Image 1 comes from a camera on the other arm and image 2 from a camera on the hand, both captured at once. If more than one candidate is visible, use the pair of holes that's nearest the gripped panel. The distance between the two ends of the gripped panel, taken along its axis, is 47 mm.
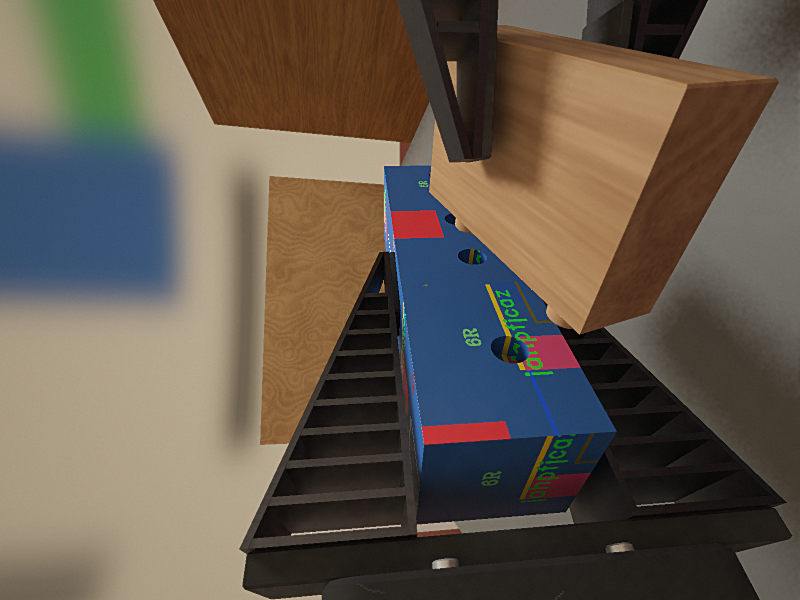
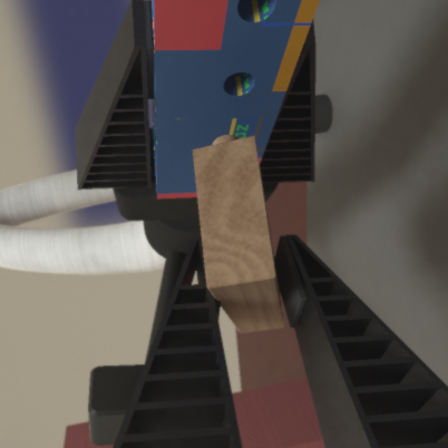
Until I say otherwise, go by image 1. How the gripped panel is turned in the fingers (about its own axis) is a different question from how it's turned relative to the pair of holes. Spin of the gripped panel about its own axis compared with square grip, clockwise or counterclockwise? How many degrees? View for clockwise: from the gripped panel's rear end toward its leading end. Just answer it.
Counterclockwise, 17°

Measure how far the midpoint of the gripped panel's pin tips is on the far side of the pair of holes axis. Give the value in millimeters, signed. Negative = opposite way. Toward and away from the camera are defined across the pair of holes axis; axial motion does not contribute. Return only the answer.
-4.8

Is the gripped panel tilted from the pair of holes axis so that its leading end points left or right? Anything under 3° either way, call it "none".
none

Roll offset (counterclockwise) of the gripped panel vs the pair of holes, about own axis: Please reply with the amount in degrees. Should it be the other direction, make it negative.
+17

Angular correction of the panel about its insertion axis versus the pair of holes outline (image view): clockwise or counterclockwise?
clockwise

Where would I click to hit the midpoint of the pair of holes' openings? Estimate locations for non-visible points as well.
[488, 296]

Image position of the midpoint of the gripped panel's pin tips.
[510, 265]

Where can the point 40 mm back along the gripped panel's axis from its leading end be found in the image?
[554, 90]

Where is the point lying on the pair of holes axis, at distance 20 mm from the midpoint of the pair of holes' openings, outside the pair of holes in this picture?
[500, 235]

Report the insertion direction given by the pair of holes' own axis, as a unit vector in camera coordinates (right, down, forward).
[-0.02, 0.77, 0.63]

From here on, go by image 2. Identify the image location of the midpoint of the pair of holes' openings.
[228, 130]

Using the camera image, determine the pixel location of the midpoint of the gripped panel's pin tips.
[235, 177]

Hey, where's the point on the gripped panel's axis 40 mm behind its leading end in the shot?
[250, 289]

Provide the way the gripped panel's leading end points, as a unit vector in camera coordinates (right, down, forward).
[-0.09, -0.96, 0.28]

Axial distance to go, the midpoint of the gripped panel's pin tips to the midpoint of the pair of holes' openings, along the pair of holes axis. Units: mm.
14.5 mm

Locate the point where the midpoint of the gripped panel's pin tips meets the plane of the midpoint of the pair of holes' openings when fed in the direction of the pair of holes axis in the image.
[231, 140]

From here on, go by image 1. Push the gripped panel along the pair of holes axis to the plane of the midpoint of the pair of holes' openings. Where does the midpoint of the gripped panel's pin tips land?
[500, 309]

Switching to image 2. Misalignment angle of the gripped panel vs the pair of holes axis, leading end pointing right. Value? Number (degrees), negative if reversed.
-1
